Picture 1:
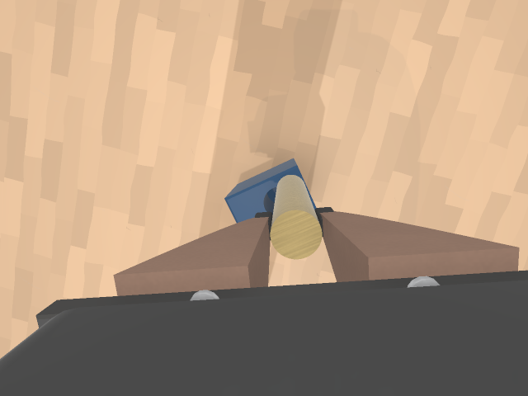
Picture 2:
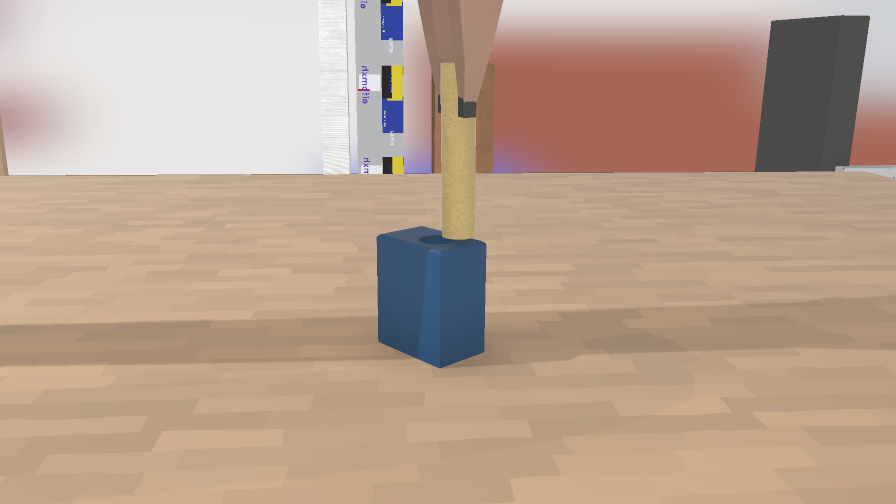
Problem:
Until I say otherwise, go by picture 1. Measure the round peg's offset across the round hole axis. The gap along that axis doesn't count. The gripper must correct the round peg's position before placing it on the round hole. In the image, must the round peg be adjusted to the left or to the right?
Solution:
To the left
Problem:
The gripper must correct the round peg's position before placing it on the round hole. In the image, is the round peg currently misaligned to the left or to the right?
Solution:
To the right
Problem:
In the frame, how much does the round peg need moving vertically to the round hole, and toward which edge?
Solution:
9.7 mm, toward the bottom edge
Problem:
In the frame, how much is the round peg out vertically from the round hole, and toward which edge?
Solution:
9.7 mm, toward the top edge
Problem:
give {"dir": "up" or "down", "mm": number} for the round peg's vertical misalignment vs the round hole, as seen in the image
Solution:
{"dir": "up", "mm": 9.7}
